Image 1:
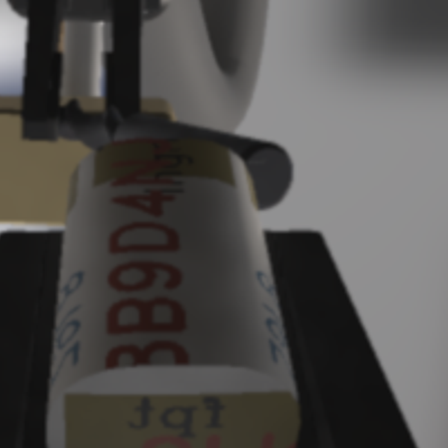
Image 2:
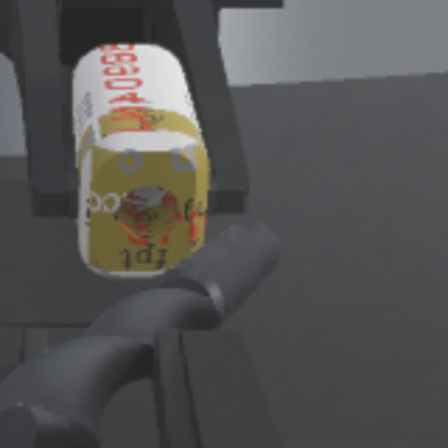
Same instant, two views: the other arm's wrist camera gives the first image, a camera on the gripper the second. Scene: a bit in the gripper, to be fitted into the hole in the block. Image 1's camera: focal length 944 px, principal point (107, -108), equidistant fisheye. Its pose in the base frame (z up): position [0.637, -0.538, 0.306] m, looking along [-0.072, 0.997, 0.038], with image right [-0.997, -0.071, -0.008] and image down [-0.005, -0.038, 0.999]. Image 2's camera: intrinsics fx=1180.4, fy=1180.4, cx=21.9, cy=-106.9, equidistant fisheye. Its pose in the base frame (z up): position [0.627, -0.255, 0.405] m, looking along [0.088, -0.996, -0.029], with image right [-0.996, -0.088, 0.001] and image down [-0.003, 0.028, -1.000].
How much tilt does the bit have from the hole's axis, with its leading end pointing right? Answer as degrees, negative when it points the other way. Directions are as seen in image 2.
13.7

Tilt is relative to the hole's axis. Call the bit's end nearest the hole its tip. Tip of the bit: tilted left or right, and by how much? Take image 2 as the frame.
Right by 13.7°

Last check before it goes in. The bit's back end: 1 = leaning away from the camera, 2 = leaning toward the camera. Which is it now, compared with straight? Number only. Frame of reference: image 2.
2

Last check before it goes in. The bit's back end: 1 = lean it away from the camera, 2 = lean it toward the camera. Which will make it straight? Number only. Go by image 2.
1
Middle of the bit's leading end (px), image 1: (267, 176)
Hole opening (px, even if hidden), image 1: (162, 232)
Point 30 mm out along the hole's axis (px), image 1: (155, 108)
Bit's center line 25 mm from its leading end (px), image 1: (186, 154)
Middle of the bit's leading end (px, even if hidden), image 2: (250, 249)
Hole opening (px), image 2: (148, 212)
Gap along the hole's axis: 13 mm
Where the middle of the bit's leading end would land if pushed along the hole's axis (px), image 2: (236, 205)
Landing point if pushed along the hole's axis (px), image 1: (281, 236)
